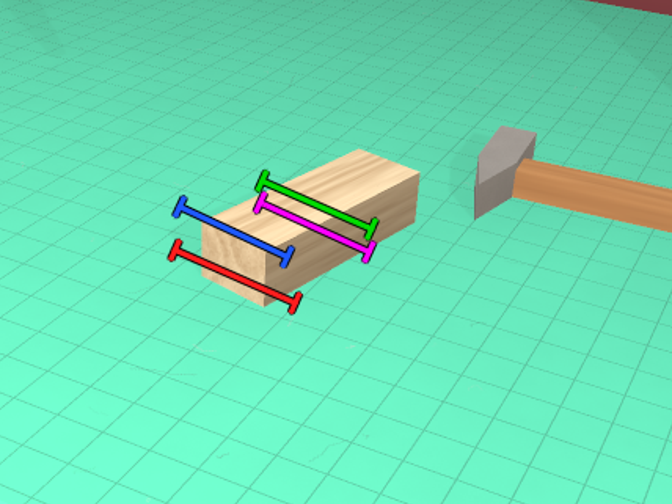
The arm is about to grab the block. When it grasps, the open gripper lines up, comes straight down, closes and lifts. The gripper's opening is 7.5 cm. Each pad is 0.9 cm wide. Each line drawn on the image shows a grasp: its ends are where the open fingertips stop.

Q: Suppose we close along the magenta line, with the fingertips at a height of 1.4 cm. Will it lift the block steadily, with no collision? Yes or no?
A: Yes
